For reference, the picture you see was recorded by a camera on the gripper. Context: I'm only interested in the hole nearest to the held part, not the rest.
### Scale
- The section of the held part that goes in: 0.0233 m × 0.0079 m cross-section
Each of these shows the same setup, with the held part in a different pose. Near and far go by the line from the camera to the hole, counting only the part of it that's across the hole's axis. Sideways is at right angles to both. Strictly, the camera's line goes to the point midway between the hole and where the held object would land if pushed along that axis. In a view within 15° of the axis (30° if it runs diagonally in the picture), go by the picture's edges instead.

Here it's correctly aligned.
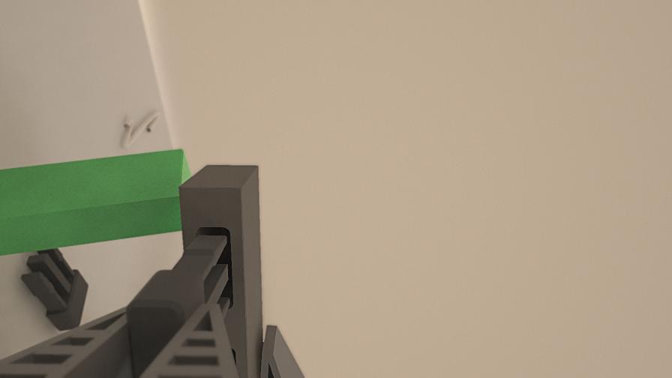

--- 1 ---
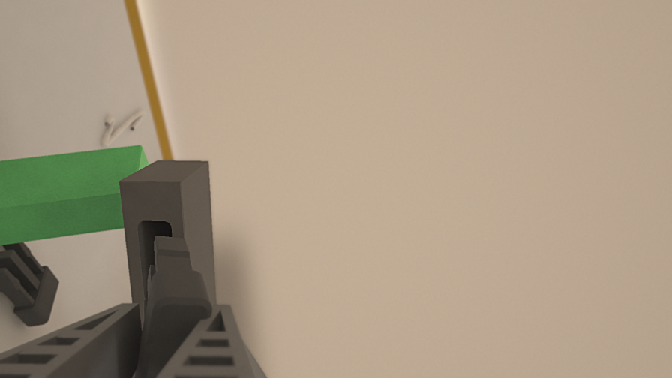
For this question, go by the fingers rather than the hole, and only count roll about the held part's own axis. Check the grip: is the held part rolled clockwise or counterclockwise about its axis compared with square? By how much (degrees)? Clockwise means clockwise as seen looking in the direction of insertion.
clockwise, 13.6°
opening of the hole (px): (157,262)
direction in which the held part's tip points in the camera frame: [-0.37, -0.25, 0.89]

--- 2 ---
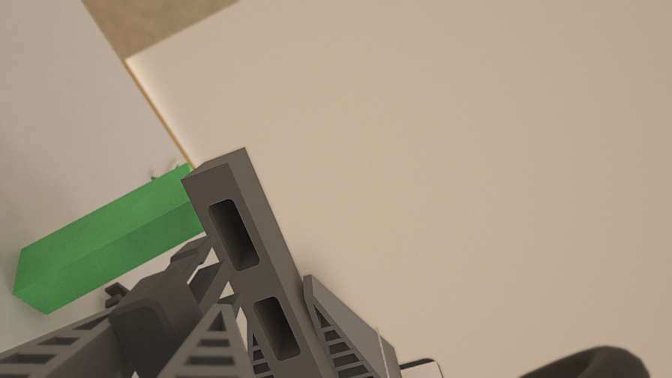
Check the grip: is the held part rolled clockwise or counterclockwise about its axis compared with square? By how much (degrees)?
counterclockwise, 21.4°
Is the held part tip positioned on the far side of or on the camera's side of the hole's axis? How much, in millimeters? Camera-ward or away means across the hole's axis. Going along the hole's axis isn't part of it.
far side, 0.2 mm
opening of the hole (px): (234,235)
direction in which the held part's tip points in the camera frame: [0.00, -0.26, 0.97]

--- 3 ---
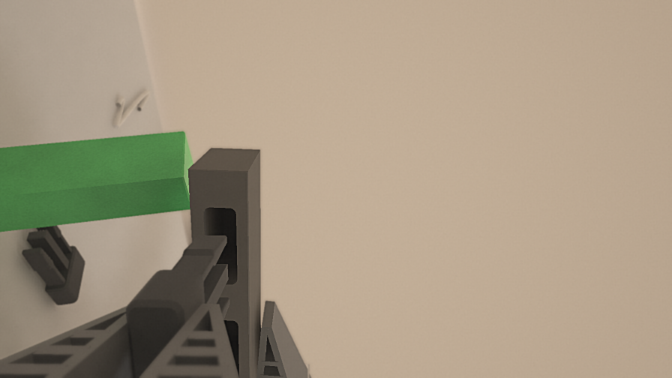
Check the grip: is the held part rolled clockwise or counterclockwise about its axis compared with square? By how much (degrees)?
0.0°
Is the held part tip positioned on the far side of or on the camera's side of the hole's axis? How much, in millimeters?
far side, 2.2 mm
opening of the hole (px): (220,247)
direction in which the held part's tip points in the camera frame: [-0.01, -0.26, 0.97]

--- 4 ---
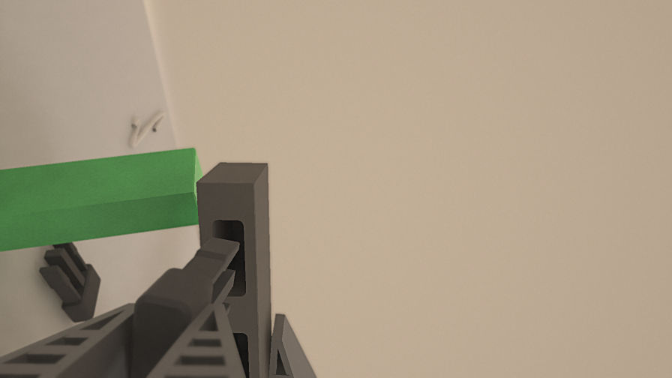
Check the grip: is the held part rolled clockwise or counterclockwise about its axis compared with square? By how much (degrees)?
clockwise, 9.6°
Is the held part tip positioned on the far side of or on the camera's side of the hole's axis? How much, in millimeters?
camera's side, 0.1 mm
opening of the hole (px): (229,259)
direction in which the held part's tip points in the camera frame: [0.05, -0.22, 0.97]

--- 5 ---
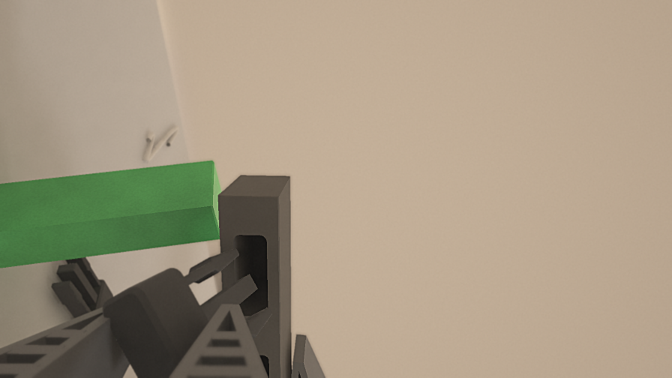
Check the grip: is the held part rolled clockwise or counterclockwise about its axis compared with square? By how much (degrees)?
counterclockwise, 31.1°
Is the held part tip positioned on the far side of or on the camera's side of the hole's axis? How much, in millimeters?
far side, 1.9 mm
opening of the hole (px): (250,276)
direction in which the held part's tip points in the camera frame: [0.22, -0.11, 0.97]

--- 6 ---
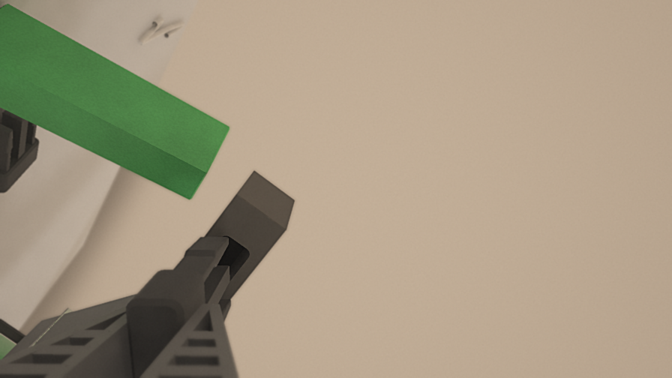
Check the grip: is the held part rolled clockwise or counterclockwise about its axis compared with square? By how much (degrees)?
0.0°
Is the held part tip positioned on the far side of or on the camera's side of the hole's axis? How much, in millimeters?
camera's side, 2.0 mm
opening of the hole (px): (213,275)
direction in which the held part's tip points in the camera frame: [0.01, -0.24, 0.97]
